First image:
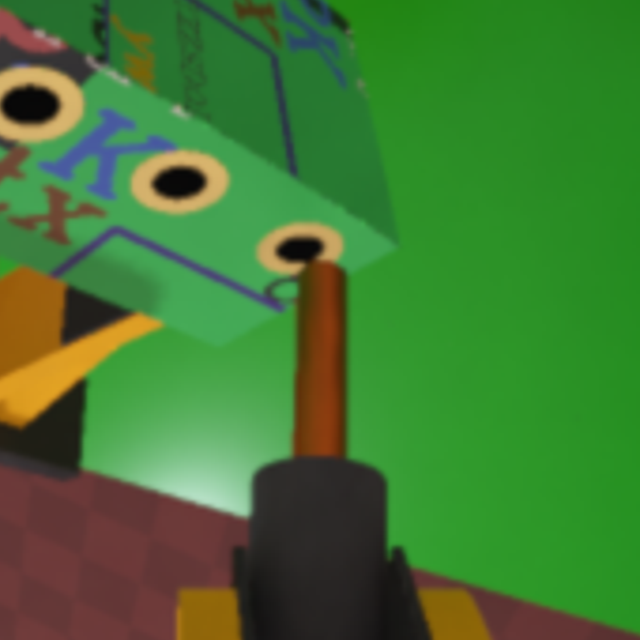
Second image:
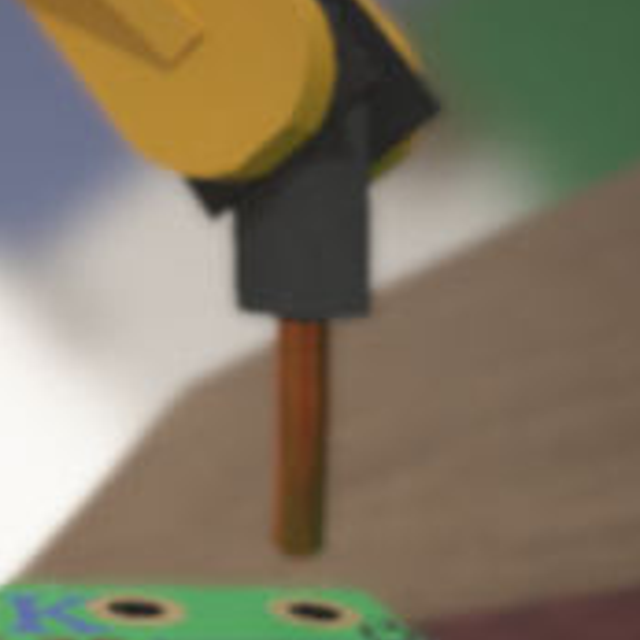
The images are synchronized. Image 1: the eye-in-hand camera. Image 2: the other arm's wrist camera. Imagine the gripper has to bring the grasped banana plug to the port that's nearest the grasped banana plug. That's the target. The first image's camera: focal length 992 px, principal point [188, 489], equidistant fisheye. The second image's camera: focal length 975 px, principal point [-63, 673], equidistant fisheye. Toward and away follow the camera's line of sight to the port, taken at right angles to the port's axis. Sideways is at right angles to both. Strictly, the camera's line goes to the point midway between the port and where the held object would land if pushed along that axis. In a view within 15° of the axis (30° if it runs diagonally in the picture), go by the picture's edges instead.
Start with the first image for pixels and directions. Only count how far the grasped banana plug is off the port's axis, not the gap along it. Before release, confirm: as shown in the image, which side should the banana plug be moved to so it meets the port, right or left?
Left
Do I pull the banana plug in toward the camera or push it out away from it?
Push it out away from the camera, 2 mm.
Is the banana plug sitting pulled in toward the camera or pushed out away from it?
Pulled in toward the camera, 2 mm.
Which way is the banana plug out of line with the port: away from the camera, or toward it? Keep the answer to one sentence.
It is out of line toward the camera.
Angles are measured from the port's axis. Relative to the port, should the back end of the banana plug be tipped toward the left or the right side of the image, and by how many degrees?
Toward the right side, 8 degrees
